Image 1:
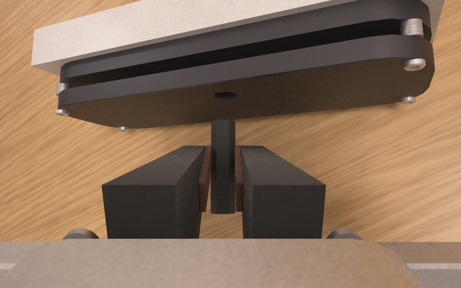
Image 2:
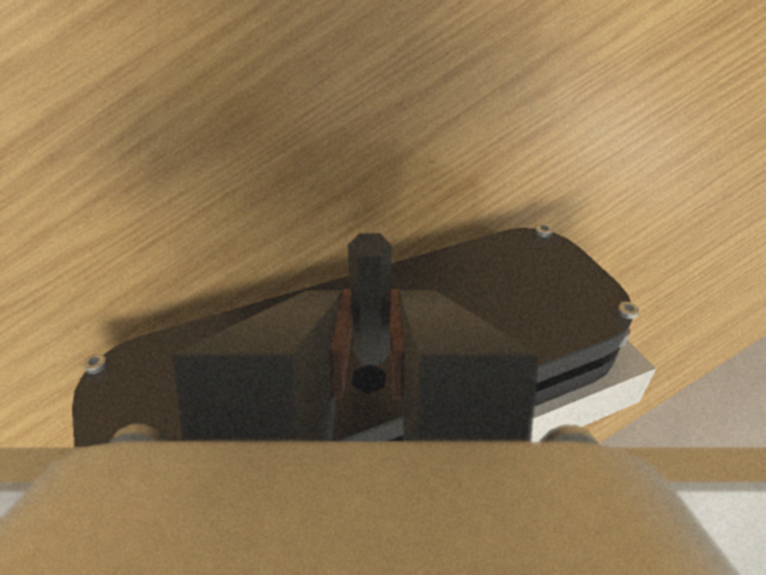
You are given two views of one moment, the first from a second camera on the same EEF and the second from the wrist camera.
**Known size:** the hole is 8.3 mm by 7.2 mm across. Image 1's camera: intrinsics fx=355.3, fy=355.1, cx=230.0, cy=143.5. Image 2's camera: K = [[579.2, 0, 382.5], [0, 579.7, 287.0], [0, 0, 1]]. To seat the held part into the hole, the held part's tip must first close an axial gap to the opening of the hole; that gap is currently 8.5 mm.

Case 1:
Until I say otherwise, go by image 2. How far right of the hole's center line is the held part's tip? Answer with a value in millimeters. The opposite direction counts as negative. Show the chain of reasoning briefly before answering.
Leading end at [371, 353], hole at [368, 378]
Gap along the axis ≈ 8.5 mm
Pushed straight in, it lands at [372, 378]
Its miss has a component of 3.4 px right
Scale that way ≈ 4.63 px/mm
Offset = 3.4 / 4.63 = 0.7 mm
Answer: 0.7
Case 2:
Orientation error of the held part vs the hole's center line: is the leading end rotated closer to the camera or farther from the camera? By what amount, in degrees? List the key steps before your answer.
If it were straight, the held part would be seen about 40° from end-on
It's seen about 40° from end-on
Its rear end leans 40 - 40 = 0°
Answer: 0°
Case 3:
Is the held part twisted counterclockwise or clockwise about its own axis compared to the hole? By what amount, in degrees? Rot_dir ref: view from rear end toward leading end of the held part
Clockwise, 24°
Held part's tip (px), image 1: [223, 121]
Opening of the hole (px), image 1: [225, 95]
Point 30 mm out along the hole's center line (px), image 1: [225, 189]
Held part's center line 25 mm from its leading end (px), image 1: [223, 200]
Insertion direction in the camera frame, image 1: [0.00, -0.99, 0.16]
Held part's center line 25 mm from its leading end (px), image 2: [369, 260]
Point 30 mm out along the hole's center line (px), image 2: [366, 275]
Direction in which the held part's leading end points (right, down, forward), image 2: [0.00, 0.73, 0.68]
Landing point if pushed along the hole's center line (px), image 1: [223, 95]
